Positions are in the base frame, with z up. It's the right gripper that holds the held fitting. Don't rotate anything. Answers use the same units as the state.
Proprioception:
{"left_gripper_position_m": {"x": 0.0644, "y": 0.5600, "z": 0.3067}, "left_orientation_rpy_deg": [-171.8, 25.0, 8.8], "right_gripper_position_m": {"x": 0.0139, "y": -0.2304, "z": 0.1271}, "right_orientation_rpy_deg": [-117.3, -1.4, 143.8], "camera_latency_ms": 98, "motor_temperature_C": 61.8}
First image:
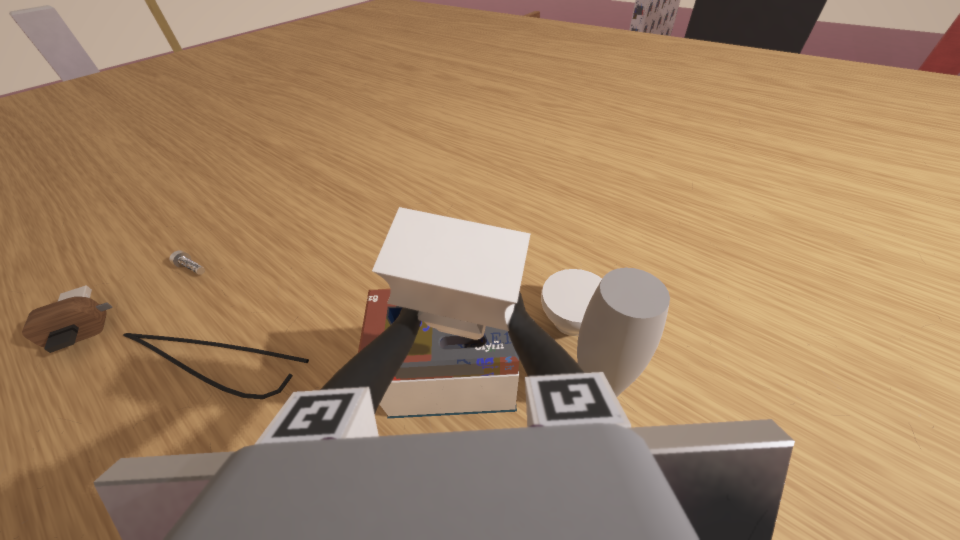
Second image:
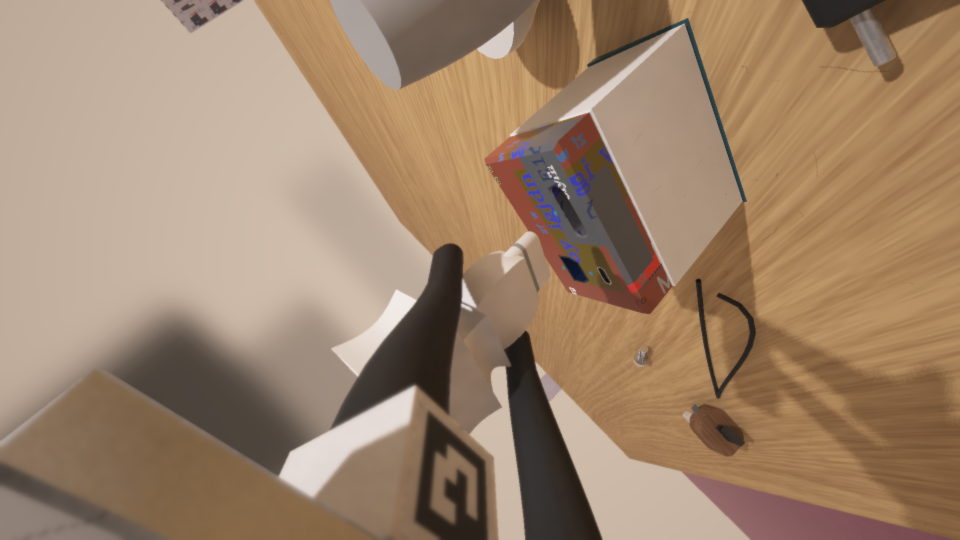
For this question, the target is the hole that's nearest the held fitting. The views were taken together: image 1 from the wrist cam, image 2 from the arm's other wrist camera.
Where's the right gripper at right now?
{"x": 0.0139, "y": -0.2304, "z": 0.1271}
